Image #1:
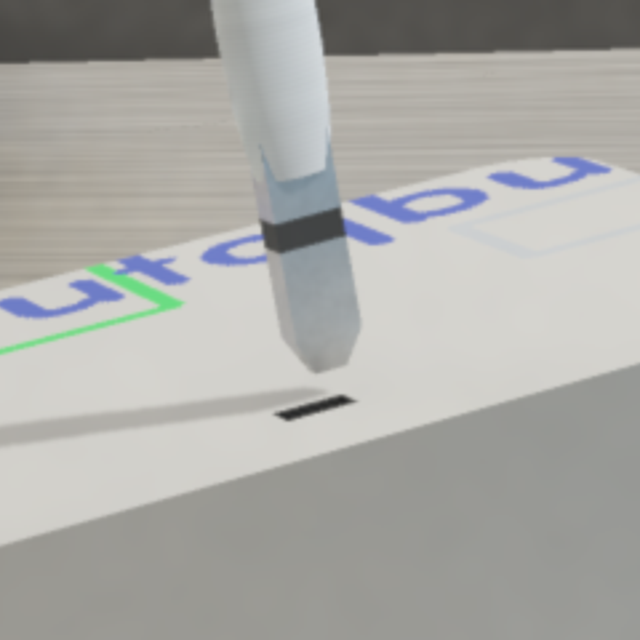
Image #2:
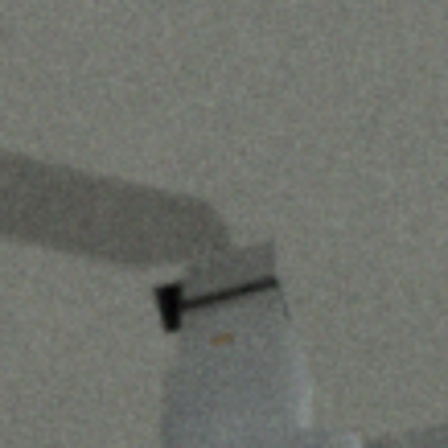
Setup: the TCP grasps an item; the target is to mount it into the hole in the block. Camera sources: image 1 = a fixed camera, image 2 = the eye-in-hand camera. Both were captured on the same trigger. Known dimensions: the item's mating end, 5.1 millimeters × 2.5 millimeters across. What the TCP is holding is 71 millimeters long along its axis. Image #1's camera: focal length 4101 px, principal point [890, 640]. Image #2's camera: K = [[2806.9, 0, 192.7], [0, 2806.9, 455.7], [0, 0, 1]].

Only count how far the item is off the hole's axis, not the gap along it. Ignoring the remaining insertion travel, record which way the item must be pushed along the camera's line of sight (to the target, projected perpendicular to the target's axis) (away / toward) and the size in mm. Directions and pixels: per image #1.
Toward, 3 mm
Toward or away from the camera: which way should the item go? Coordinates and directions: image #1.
Toward the camera
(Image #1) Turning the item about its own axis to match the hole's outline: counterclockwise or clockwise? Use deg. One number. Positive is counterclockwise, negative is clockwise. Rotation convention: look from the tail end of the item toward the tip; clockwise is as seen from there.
-2
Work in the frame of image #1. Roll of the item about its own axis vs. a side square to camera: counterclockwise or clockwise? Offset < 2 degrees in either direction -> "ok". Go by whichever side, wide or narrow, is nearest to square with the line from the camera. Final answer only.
counterclockwise
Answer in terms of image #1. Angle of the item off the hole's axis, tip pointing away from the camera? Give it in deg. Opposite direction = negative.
1
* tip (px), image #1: [328, 368]
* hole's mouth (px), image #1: [314, 407]
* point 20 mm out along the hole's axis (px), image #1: [264, 131]
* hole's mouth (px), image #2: [205, 299]
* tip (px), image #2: [235, 260]
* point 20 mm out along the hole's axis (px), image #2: [201, 411]
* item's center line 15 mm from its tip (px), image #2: [235, 343]
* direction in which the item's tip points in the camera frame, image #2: [0.01, -0.35, 0.94]
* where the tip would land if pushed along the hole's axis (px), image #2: [235, 251]
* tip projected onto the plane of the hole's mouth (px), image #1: [332, 393]
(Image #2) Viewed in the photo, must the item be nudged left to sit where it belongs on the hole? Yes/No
Yes
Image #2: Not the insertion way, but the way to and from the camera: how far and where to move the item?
3 mm farther from the camera
